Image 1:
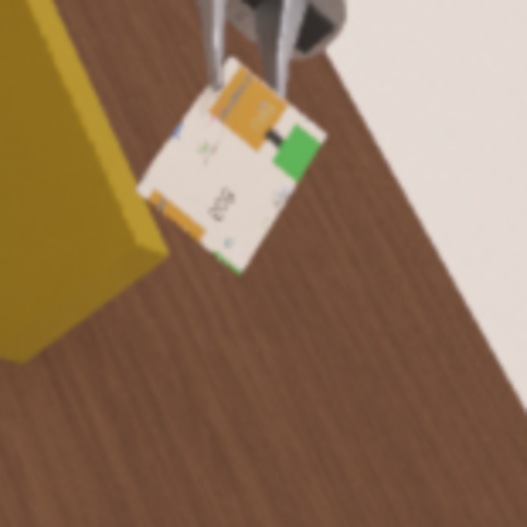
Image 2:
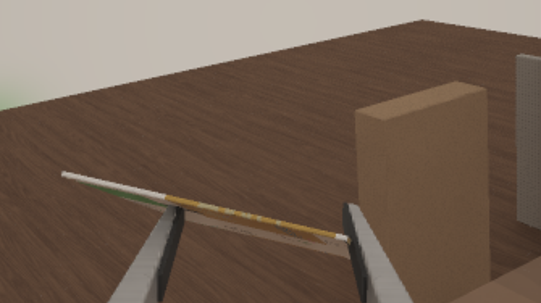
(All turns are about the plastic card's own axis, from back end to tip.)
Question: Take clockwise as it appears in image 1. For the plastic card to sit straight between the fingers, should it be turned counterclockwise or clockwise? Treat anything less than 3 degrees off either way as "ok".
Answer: clockwise
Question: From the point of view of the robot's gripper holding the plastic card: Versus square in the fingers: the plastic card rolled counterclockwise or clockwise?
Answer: clockwise
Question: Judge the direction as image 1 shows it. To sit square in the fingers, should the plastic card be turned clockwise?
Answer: yes
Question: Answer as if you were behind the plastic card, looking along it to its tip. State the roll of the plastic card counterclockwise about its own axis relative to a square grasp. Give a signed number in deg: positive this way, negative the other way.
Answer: -13
